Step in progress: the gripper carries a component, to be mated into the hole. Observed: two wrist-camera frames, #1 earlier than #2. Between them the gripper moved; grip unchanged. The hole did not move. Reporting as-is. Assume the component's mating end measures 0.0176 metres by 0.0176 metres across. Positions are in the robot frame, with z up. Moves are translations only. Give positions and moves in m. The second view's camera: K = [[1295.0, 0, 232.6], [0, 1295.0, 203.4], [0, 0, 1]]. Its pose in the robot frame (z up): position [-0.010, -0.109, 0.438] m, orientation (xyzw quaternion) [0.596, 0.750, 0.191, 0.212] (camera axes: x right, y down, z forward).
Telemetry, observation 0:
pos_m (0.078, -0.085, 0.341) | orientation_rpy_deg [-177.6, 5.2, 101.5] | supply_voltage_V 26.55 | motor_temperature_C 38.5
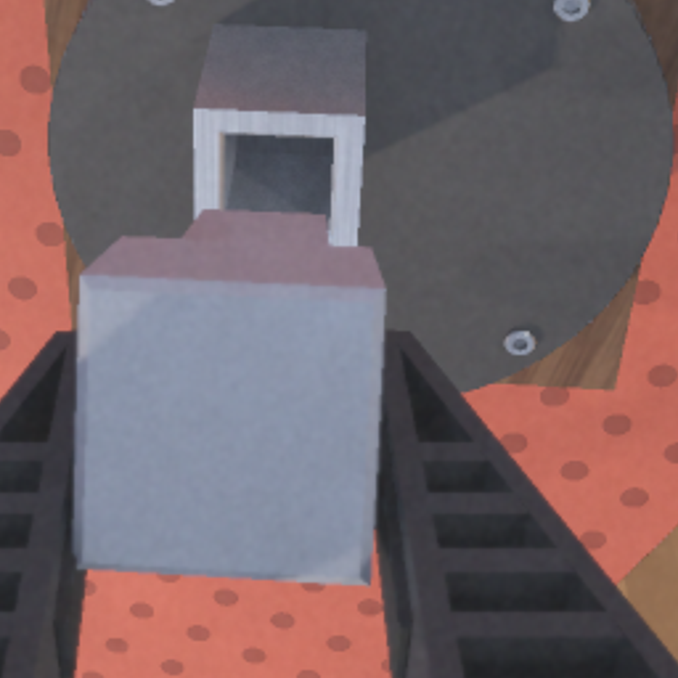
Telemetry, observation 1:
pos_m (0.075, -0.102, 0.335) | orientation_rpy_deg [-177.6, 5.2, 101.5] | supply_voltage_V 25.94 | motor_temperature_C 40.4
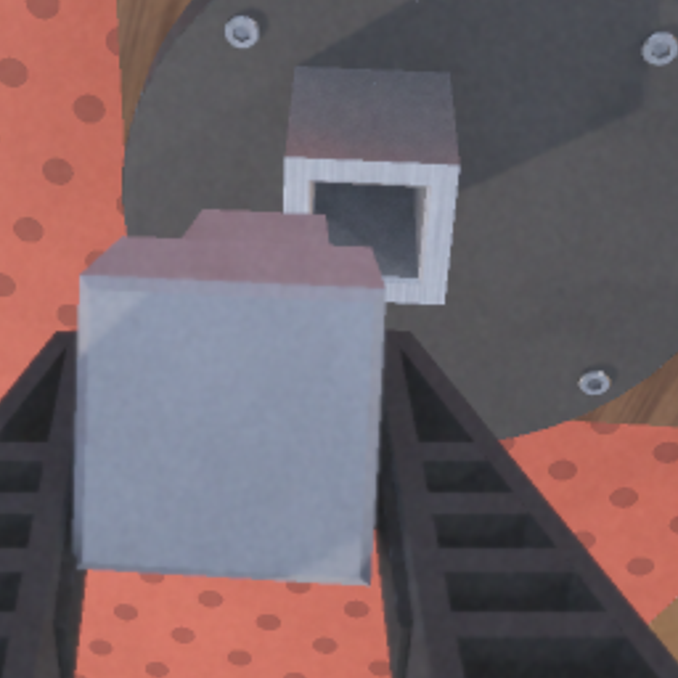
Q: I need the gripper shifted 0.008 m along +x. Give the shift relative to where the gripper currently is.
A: (0.008, 0.000, 0.000)
